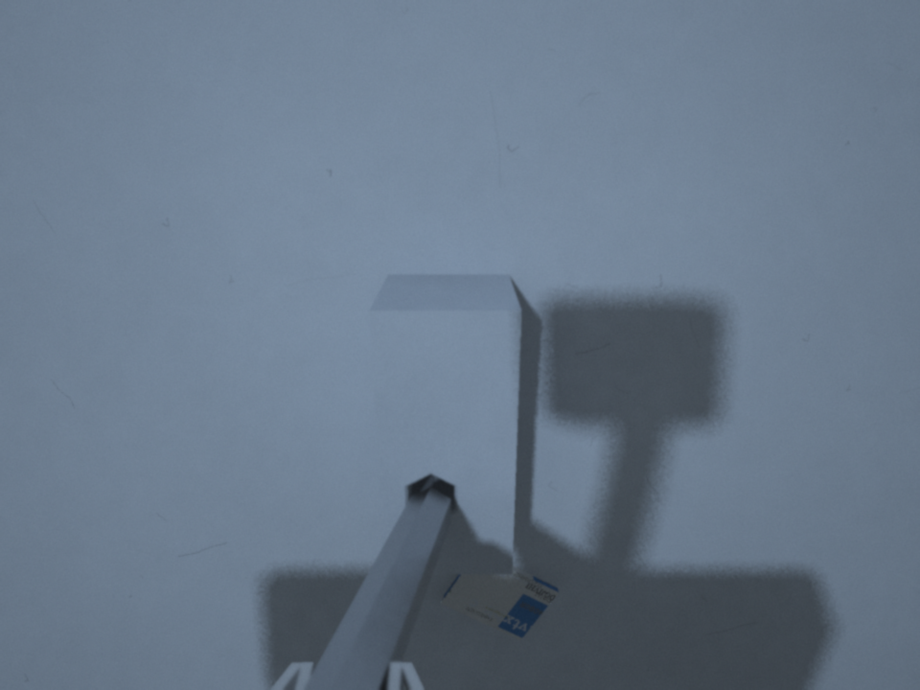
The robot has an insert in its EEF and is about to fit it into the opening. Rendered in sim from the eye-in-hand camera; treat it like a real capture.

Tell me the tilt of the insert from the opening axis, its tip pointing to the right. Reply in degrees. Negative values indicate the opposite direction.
9

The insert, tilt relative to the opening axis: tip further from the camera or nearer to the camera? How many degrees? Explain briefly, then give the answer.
If it were straight, the insert would be seen about 36° from end-on
It's seen about 26° from end-on
Its back end leans 36 - 26 = 10° nearer to the camera, so its tip points further from the camera
=> Further, 10 deg

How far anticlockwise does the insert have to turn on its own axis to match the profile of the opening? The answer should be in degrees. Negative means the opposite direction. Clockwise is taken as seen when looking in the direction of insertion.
0

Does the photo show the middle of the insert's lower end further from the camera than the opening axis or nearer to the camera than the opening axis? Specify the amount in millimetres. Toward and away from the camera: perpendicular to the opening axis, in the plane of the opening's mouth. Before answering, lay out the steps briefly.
Tip at (430, 509), opening at (431, 499)
Gap along the axis ≈ 2.5 mm
Pushed straight in, it lands at (431, 503)
Its miss has a component of 3.9 px further from the camera
Scale that way ≈ 3.44 px/mm
Offset = 3.9 / 3.44 = 1.1 mm
=> Further, 1.1 mm

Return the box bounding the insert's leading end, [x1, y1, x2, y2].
[410, 487, 451, 530]

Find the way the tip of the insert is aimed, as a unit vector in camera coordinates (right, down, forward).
[0.14, -0.12, 0.98]

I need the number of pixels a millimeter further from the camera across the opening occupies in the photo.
3.4
